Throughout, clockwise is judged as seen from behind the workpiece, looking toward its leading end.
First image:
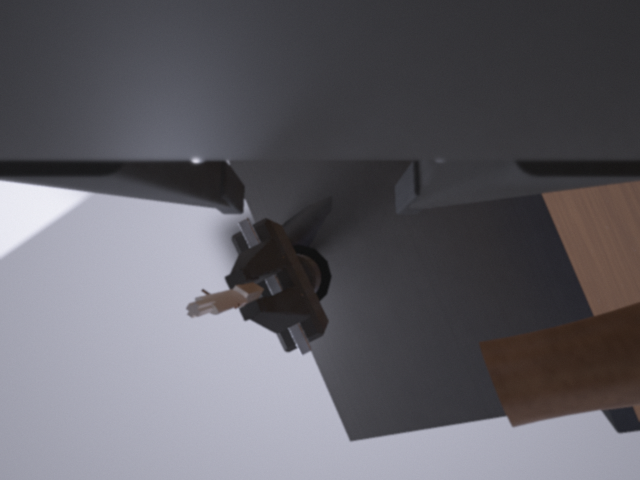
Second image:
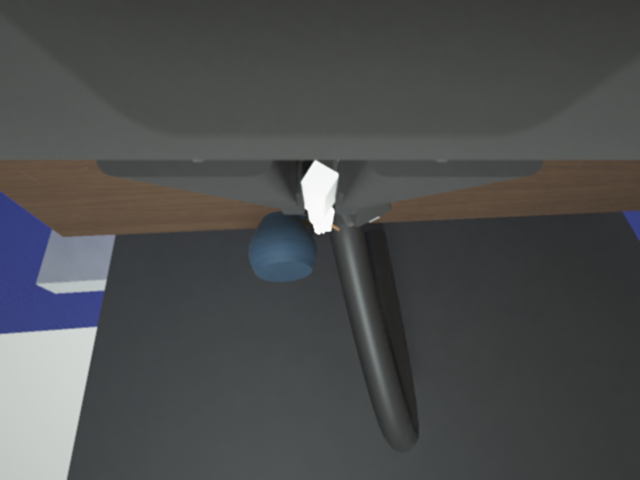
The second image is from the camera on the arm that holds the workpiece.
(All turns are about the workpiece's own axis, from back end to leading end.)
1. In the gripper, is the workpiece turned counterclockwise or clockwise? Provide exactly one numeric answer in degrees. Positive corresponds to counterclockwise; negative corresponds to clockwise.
-31
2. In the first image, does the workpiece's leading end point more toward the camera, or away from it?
toward
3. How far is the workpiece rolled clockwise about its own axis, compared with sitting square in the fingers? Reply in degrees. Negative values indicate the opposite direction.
+31
